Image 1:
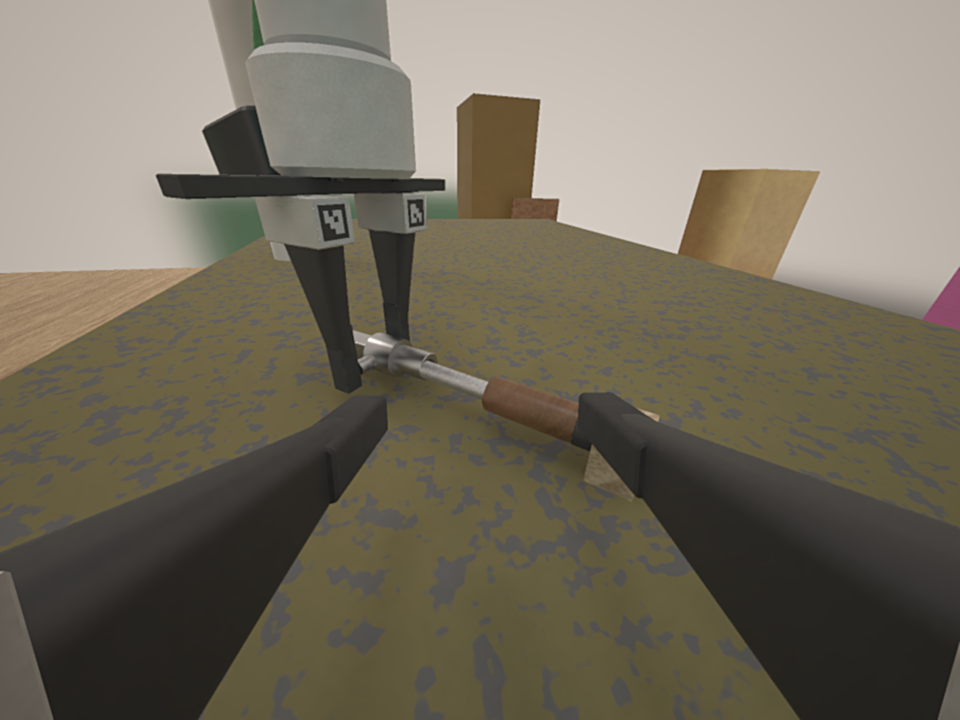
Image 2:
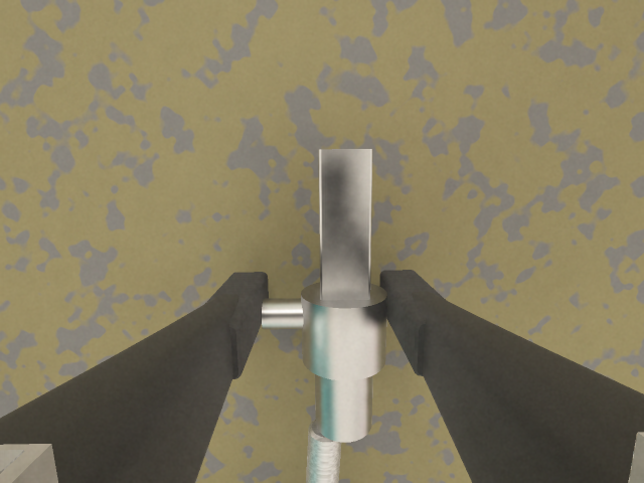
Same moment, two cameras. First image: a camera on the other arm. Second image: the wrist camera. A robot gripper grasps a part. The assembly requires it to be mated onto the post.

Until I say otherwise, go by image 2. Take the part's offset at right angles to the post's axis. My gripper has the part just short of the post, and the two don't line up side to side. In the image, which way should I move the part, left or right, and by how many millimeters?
Left, 4.6 mm
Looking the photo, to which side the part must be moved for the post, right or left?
Left
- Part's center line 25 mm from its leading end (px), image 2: [343, 332]
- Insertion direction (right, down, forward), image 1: [0.85, 0.27, -0.45]
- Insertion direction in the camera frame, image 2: [-0.05, 0.98, 0.18]
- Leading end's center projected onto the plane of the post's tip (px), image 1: [430, 367]
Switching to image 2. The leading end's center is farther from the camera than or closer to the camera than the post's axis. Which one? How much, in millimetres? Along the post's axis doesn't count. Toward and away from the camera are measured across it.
1.8 mm farther
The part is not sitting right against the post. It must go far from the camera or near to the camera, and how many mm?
Near to the camera, by 1.8 mm.
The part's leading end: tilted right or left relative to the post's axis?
Right
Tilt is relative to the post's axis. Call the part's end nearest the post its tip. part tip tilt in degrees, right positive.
3
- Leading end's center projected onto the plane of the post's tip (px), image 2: [343, 423]
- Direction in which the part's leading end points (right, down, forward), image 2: [0.01, 0.98, 0.18]
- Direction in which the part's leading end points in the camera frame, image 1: [0.88, 0.25, -0.40]
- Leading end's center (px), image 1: [429, 367]
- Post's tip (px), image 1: [424, 368]
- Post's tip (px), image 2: [325, 426]
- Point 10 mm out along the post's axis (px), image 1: [409, 363]
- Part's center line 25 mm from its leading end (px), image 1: [391, 355]
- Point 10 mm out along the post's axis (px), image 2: [327, 391]
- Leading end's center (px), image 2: [343, 421]
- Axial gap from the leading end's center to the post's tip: 0.6 mm
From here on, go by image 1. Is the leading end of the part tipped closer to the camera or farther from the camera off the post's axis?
Farther
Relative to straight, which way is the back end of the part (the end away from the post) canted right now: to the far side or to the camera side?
Camera side
